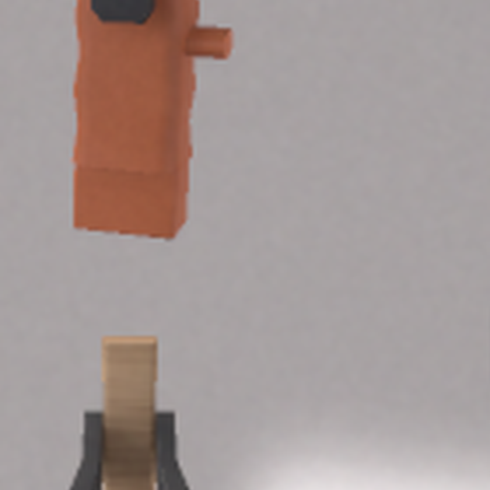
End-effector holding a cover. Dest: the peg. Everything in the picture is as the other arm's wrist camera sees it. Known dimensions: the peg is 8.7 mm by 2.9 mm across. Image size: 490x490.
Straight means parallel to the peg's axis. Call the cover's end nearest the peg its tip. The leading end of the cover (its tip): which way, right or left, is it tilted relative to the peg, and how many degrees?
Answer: Left, 1.9°

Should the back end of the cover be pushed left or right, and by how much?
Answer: Left, 1.9°

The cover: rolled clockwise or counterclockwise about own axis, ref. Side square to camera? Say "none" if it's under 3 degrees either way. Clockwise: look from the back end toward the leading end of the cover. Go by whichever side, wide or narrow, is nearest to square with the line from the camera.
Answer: Clockwise

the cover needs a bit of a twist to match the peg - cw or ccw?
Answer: ccw

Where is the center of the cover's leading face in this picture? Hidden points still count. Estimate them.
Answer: (130, 224)

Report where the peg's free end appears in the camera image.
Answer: (129, 338)

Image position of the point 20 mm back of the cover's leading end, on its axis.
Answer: (135, 98)

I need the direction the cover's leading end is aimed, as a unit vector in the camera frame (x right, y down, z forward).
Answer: [-0.03, 0.88, 0.48]

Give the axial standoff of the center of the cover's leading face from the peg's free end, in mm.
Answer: 18.2 mm

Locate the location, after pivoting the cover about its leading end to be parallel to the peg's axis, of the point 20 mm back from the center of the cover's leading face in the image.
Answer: (130, 98)

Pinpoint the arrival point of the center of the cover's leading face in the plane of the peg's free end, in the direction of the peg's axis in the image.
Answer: (130, 332)

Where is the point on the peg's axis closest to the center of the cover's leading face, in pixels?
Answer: (129, 230)
